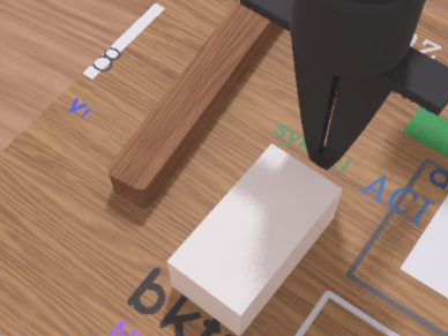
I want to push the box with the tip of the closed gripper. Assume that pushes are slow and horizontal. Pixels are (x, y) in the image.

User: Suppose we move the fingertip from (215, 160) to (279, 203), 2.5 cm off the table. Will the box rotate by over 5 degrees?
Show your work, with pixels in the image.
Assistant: In the image, it goes mostly right.
The center of mass is at (256, 238). Projected to the push's height, it's at (256, 233).
The push's line passes above the center of mass.
Pushing right, above the center of mass, turns it clockwise.
Answer: Yes.
